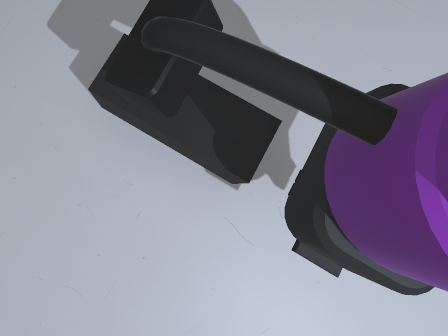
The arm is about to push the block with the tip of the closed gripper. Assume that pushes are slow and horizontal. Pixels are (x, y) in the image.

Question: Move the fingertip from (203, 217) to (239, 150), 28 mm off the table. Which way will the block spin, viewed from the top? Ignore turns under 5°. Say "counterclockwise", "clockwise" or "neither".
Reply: counterclockwise

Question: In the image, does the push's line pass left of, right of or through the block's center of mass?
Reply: Right of it

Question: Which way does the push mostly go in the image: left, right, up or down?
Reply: up
